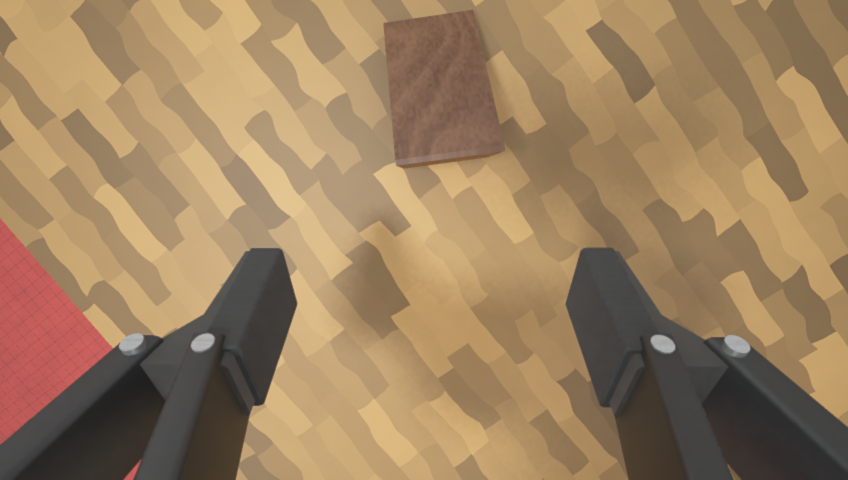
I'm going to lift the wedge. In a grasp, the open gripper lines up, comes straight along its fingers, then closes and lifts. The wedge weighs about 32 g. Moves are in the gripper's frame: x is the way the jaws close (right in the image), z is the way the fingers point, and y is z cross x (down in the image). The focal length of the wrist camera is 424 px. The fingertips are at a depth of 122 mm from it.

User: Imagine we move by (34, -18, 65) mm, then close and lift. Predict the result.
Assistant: A finger hits the wedge on the way in.

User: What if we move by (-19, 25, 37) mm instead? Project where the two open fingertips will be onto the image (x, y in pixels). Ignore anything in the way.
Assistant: (280, 259) and (486, 259)
